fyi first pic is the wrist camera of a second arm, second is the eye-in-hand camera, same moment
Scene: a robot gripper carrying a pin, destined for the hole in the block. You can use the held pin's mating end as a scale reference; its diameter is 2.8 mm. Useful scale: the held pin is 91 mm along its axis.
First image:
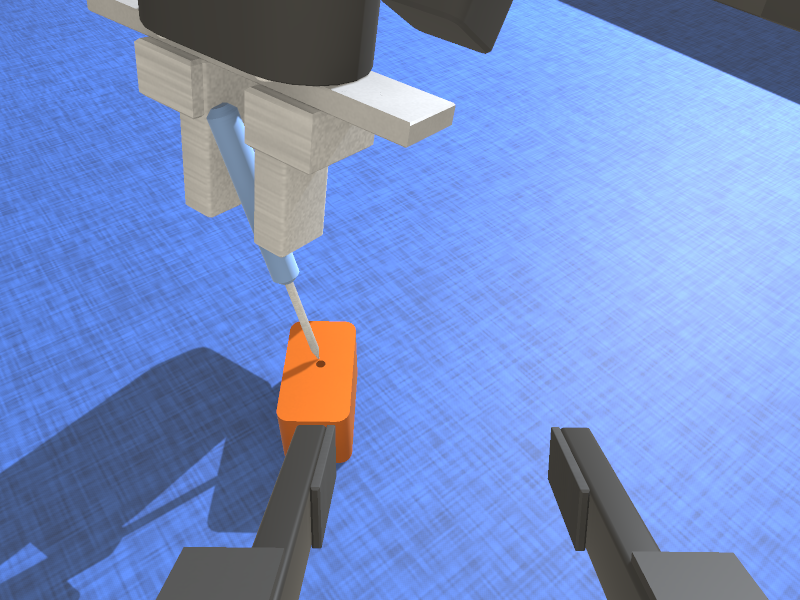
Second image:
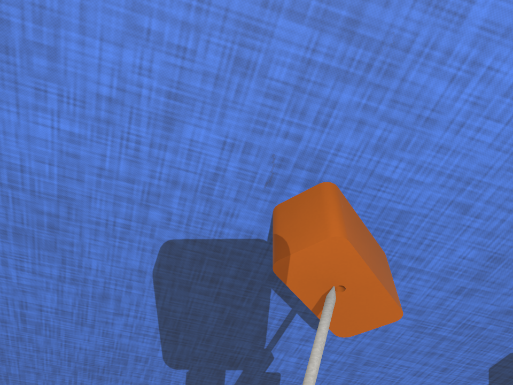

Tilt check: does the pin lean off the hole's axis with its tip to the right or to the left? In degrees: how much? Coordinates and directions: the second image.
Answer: right, 17.4 deg
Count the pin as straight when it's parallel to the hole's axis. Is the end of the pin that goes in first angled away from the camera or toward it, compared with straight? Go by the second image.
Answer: away
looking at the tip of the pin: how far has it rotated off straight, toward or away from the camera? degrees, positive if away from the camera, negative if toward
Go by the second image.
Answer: +4.0°
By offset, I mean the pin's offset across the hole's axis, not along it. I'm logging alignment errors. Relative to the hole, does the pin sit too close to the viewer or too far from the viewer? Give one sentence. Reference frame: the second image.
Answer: It sits too close to the viewer.
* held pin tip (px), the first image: [318, 358]
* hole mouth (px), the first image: [320, 363]
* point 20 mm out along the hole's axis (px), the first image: [316, 324]
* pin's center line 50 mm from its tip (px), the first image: [269, 234]
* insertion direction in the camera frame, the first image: [-0.02, 0.72, 0.70]
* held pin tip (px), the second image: [334, 286]
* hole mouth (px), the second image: [340, 289]
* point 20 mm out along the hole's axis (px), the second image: [350, 351]
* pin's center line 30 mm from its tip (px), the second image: [309, 381]
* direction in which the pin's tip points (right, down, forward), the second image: [0.34, -0.58, 0.75]
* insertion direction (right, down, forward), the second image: [0.03, -0.61, 0.79]
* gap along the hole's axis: 0.2 mm
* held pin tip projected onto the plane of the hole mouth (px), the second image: [333, 286]
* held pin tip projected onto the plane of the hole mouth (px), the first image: [318, 359]
